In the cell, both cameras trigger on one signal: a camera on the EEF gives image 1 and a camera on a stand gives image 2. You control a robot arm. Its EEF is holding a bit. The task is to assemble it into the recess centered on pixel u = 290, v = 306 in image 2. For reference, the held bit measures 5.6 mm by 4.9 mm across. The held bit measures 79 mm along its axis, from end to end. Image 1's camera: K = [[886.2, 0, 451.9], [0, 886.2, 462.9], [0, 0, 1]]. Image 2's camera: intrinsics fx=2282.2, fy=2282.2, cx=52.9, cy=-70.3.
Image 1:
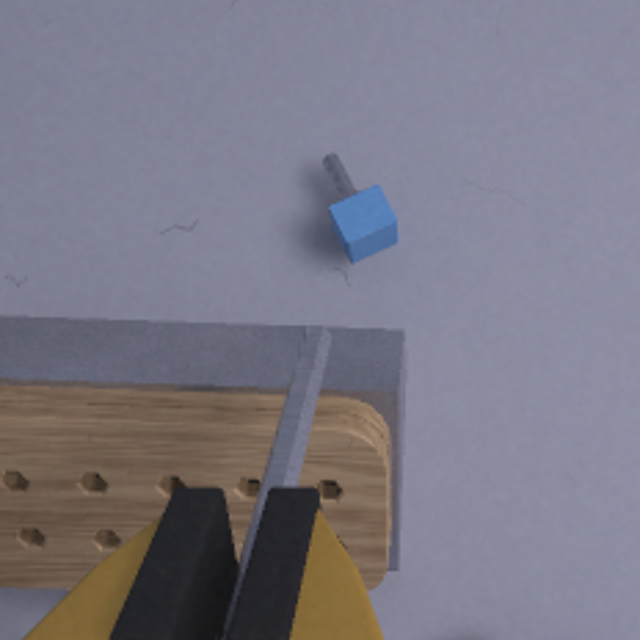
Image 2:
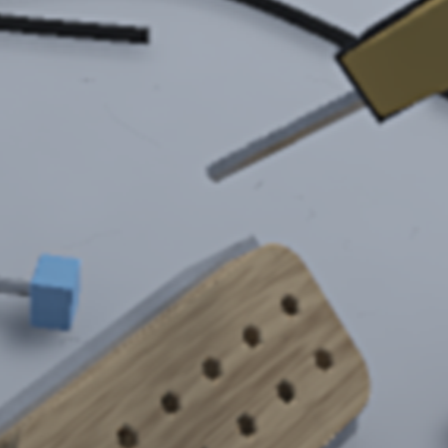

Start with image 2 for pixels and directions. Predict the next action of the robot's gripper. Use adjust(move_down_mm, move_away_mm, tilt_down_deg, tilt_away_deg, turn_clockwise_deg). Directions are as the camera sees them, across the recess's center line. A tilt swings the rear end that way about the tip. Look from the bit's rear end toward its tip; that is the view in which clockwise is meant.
adjust(39.0, 5.4, -1, 0, 2)
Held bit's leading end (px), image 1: (317, 335)
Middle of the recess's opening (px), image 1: (328, 492)
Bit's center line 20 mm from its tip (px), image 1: (303, 390)
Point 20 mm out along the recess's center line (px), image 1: (316, 552)
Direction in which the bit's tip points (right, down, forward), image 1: [0.00, -0.59, 0.80]
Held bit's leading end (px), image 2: (213, 173)
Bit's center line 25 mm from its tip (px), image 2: (275, 141)
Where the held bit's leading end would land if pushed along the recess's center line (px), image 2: (209, 175)
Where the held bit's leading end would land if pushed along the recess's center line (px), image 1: (318, 332)
